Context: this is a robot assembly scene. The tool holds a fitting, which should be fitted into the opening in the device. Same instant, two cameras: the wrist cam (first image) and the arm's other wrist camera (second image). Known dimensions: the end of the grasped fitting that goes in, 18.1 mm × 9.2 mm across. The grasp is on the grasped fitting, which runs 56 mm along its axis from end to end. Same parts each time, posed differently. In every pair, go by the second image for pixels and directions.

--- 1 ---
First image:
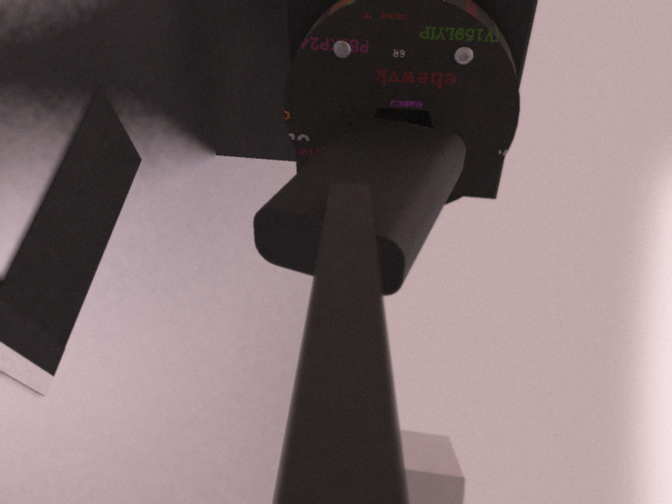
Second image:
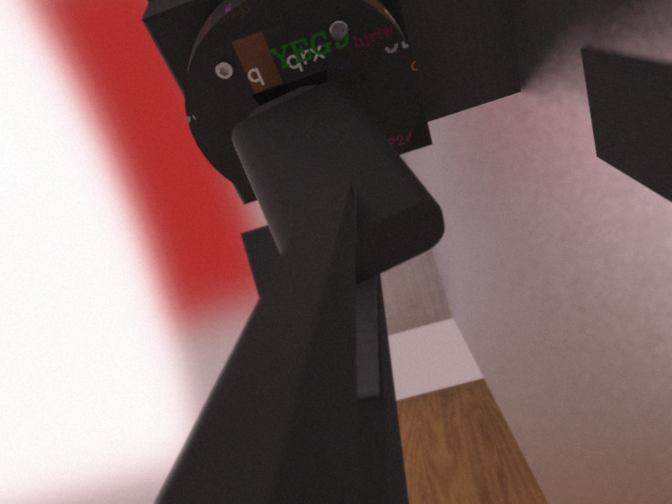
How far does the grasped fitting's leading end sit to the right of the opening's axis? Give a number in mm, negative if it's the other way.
-3
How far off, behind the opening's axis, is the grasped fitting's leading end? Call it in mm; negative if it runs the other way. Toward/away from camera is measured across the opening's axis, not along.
0
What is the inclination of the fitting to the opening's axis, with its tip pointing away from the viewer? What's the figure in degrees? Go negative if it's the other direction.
-1
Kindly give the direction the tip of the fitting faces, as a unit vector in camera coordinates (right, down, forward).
[-0.34, -0.64, 0.68]

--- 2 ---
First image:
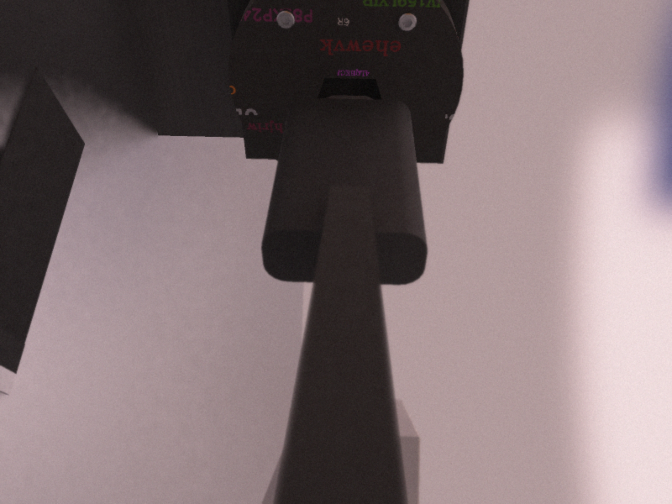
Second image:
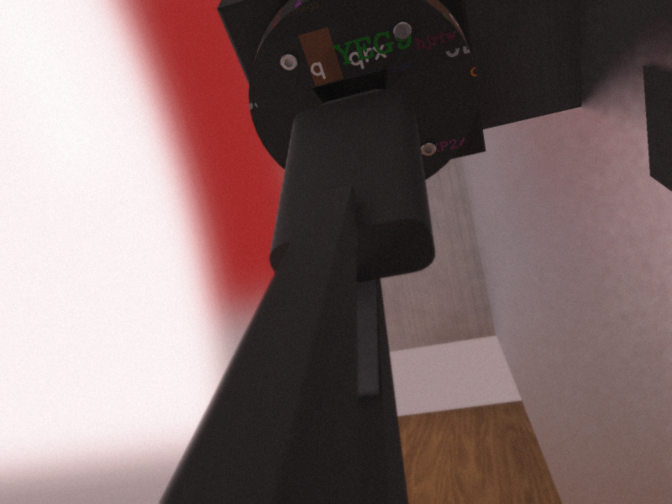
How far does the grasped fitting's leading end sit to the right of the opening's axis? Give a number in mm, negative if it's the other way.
0
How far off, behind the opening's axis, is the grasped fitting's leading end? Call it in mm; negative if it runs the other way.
0
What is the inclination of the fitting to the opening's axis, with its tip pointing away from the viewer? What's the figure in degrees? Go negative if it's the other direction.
0
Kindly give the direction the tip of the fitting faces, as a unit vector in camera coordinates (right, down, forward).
[0.03, -0.67, 0.74]

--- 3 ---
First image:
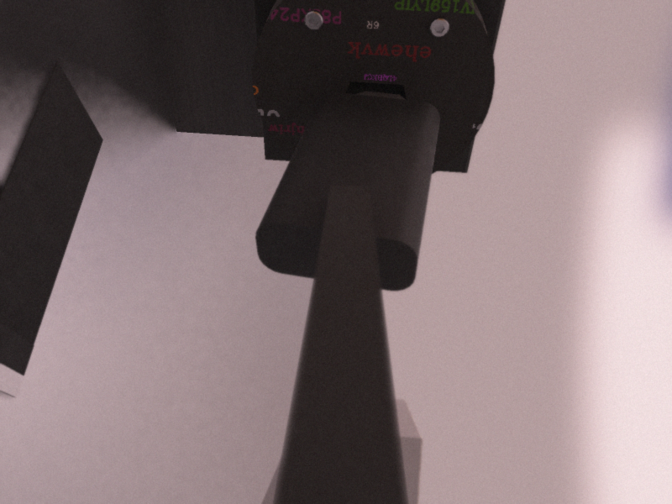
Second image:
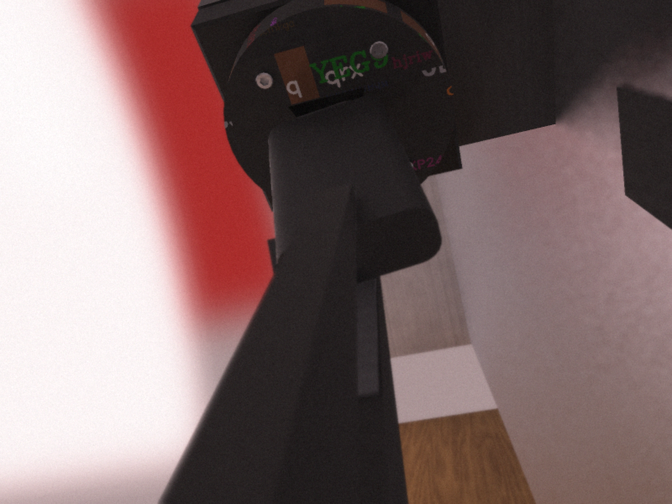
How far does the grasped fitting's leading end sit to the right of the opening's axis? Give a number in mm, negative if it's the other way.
-2
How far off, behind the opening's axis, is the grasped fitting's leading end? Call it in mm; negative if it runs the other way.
+1
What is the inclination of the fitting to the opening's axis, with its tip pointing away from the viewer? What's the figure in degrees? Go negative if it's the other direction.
+3
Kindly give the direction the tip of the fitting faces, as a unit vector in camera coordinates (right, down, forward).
[-0.13, -0.61, 0.78]

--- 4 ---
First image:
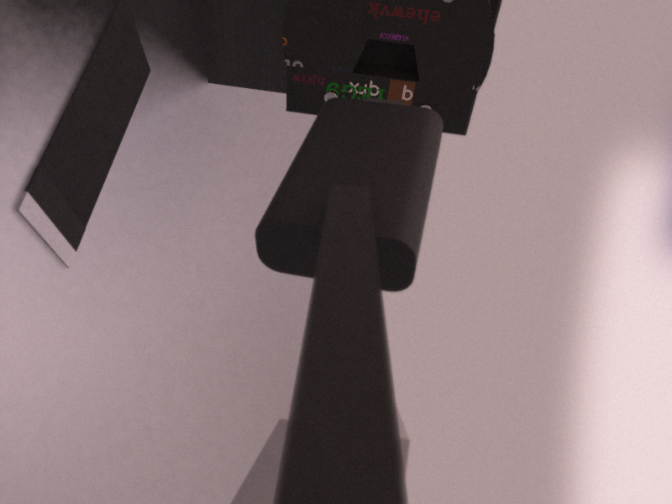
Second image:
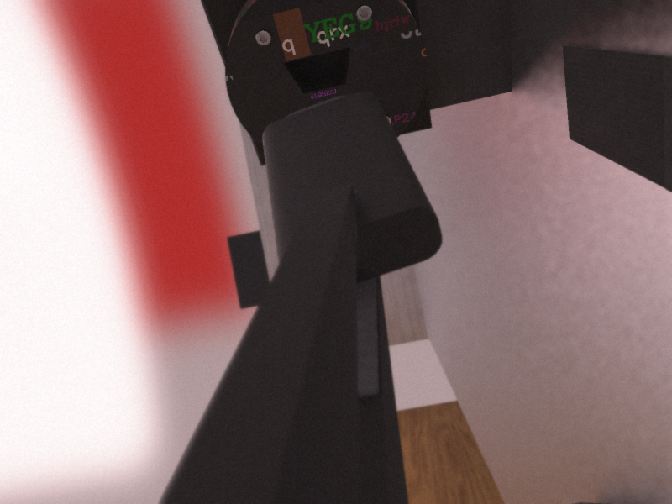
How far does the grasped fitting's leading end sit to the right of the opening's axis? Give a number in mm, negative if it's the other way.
-2
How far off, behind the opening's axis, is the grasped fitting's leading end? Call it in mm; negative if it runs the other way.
-1
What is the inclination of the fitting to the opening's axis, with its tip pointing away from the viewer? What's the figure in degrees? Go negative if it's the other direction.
+1
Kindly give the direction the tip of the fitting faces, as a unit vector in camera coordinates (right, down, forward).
[-0.16, -0.63, 0.76]

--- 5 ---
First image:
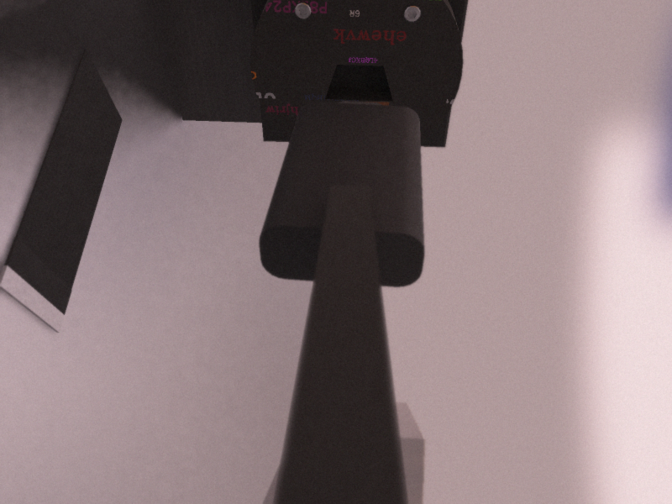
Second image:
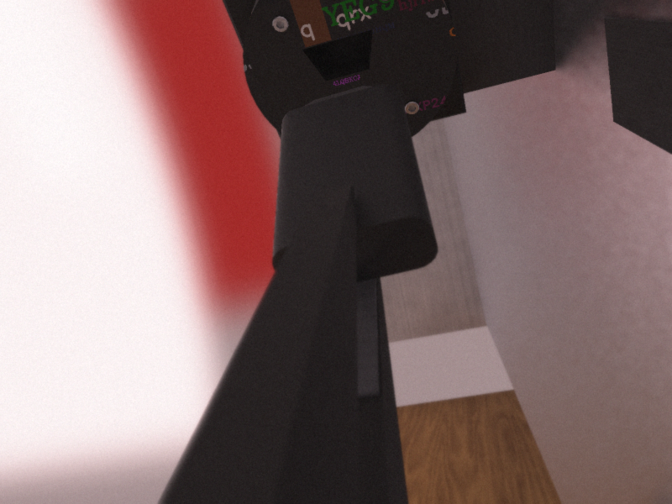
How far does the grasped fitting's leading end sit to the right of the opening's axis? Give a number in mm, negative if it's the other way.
0
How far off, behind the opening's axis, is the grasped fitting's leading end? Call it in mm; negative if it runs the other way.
+2
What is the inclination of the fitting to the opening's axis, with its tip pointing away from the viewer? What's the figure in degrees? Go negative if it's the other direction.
-1
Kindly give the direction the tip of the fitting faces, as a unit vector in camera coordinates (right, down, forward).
[-0.03, -0.68, 0.73]

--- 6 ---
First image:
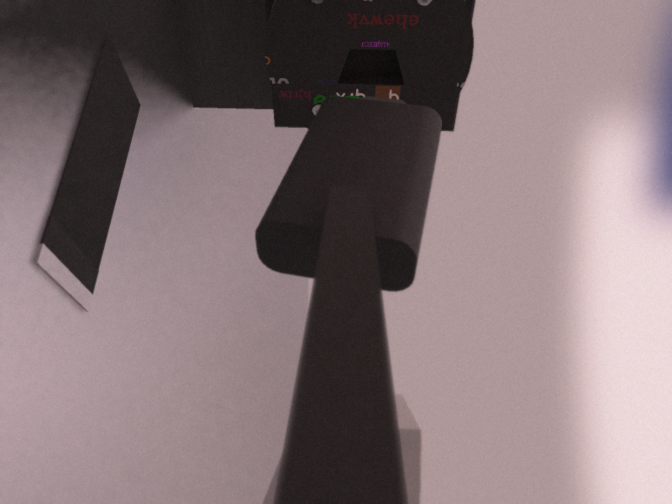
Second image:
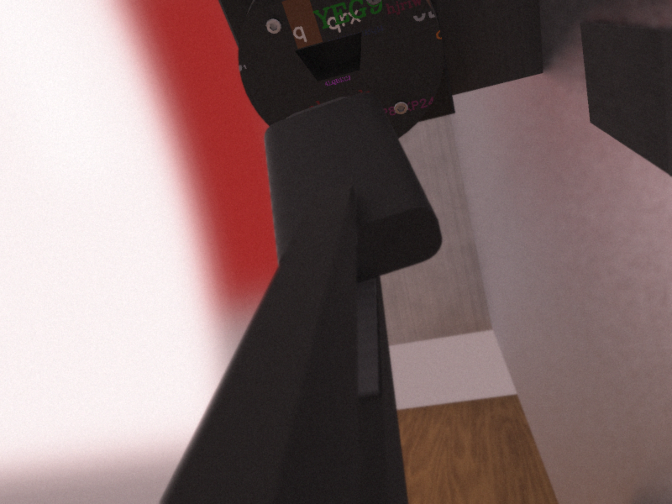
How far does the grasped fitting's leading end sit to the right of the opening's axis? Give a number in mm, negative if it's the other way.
-2
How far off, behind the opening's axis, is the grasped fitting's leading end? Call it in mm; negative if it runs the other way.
+3
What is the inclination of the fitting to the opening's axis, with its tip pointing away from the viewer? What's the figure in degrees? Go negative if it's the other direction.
+4
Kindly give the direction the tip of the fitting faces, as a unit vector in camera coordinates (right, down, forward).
[-0.15, -0.63, 0.76]
